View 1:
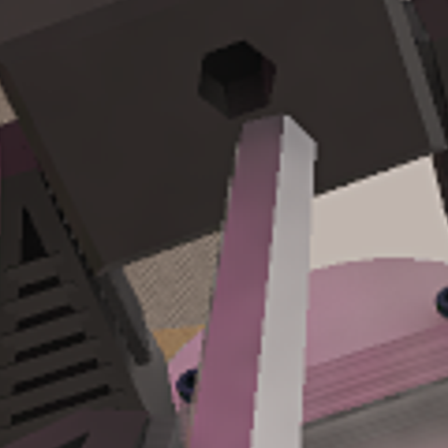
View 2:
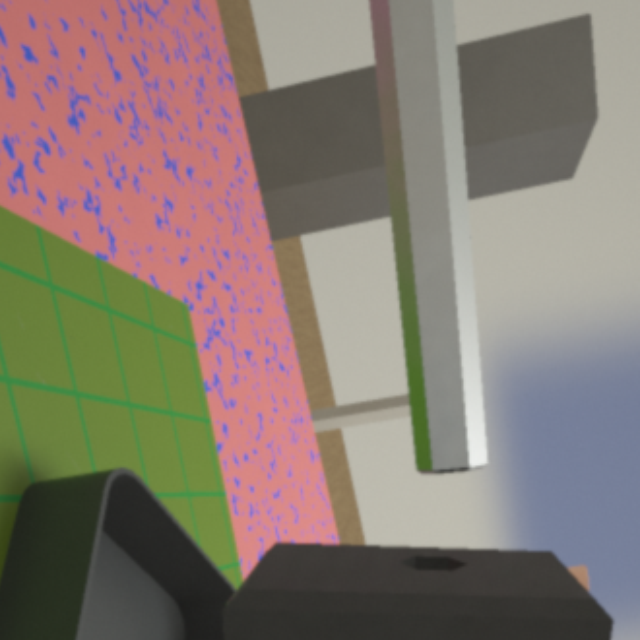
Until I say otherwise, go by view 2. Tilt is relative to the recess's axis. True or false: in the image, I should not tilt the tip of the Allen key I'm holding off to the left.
False
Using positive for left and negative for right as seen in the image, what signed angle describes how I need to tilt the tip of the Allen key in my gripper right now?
8°
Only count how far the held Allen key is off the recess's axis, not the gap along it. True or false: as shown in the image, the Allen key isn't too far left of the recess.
True
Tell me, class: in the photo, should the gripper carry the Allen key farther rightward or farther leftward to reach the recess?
It should carry it farther leftward.
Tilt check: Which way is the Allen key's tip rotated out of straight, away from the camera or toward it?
The tip is rotated 3° toward the camera.
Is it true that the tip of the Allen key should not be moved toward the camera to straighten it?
Yes
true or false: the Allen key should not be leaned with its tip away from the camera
false
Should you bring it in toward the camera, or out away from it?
Out away from it
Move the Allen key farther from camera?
Yes
